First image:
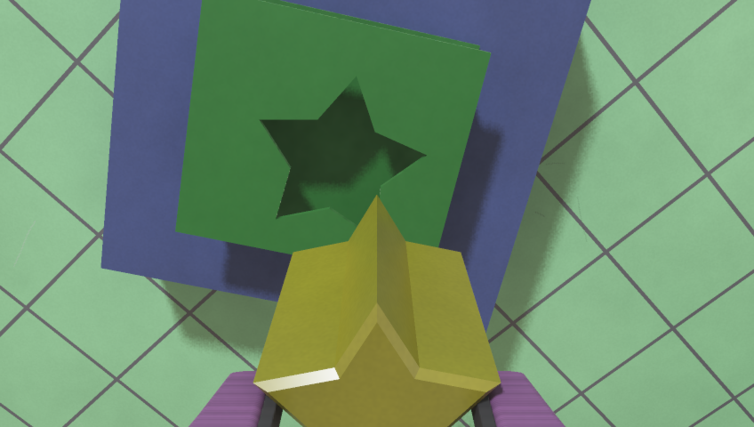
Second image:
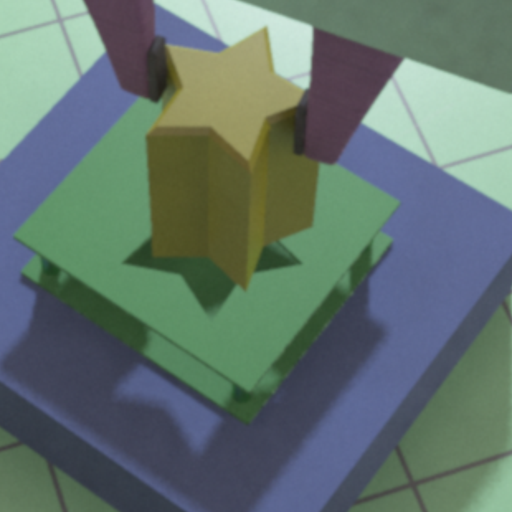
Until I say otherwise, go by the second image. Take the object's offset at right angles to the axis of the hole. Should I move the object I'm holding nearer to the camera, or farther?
I should move it farther.
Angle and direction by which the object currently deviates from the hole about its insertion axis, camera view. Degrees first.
12° counterclockwise
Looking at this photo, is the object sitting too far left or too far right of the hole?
It's sitting too far right.
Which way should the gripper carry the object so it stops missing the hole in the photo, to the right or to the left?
It should carry it to the left.
